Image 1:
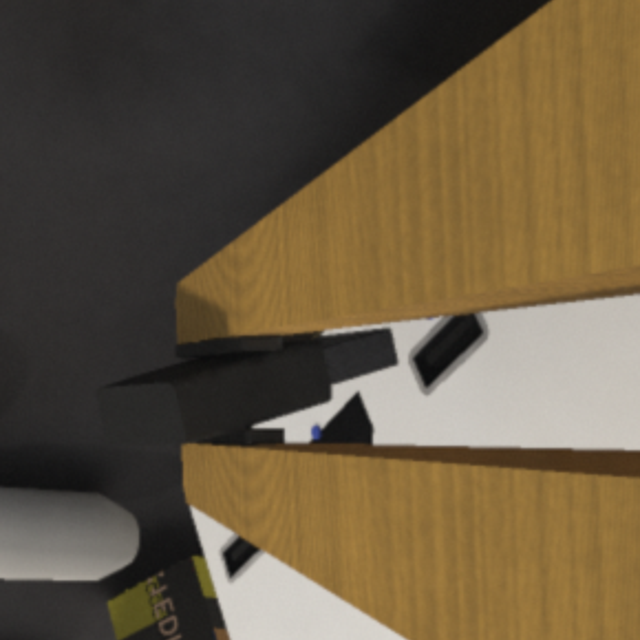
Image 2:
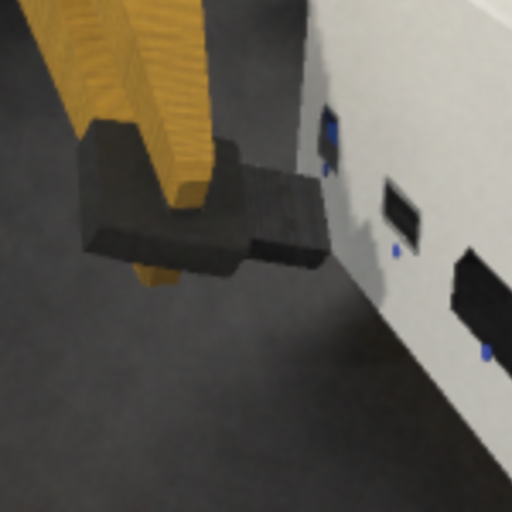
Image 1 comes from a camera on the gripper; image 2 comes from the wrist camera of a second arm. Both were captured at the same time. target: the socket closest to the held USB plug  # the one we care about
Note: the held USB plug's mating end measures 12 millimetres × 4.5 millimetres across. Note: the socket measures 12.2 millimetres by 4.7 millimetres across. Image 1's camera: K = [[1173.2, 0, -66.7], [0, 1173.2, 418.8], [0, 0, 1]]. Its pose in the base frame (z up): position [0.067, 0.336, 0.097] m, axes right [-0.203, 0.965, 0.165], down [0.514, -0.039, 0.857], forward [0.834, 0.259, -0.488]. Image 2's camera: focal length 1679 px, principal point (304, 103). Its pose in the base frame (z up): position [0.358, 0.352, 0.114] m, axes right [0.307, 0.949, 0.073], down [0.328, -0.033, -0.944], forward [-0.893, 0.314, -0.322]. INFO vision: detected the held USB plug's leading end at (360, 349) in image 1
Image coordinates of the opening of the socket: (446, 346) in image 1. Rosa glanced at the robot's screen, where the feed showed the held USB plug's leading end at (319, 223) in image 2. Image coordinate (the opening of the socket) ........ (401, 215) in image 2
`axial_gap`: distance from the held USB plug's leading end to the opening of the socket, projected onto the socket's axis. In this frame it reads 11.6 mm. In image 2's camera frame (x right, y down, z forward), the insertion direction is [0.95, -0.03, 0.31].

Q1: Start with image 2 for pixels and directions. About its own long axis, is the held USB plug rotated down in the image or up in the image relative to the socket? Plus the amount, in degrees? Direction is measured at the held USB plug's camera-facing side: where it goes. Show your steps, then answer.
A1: Across its tip, its midline runs from (313, 187) to (325, 261)
Matched to the socket, that would run from (304, 206) to (335, 242)
So it's rolled about 31° down in the image
Answer: Down, 31 deg
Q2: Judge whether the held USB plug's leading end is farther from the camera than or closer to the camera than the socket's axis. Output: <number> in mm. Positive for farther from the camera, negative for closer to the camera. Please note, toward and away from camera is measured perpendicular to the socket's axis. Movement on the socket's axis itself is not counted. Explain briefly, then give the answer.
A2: Image 2: tip at (319, 223), socket at (401, 215)
Image 1: tip at (360, 349), socket at (446, 346)
Let g be the gap along the axis, d the offset away from image 2's camera, and s the offset downward in image 2
s ≈ 0.5 mm
In image 2 it looks 10.6 mm out along the axis: 0.93 g + 0.37 d = 10.6
In image 1 it looks 0.1 mm across the axis (down is positive): -0.84 d - 0.54 s = 0.1
Solving: g = 11.6 mm, d = -0.4 mm
Answer: -0.4
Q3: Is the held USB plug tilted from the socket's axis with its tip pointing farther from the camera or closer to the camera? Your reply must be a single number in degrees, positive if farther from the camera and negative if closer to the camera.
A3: +7
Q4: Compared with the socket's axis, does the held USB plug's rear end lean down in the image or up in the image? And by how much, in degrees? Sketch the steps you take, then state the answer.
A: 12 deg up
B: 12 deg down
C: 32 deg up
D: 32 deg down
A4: Tip at (319, 223)
30 mm back along its center line: (100, 185)
If it were straight, that would be at (90, 237)
The difference has a component of 50.8 px up in the image
At about 8.14 px/mm, that's 50.8 / 8.14 = 6.2 mm
Its rear end leans asin(6.2 / 30) = 12° that way, so its tip points down in the image
Answer: A
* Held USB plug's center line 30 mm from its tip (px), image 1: (149, 411)
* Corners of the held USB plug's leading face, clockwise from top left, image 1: (322, 335), (392, 326), (400, 364), (330, 370)
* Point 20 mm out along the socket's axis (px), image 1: (301, 349)
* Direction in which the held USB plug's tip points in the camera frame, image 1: [0.90, -0.25, 0.35]
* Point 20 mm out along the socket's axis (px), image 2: (256, 223)
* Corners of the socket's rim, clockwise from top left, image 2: (386, 181), (420, 216), (416, 250), (383, 213)
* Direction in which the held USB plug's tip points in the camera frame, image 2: [0.90, 0.18, 0.40]
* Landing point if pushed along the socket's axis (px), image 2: (402, 218)
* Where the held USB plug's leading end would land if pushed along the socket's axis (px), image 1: (442, 347)
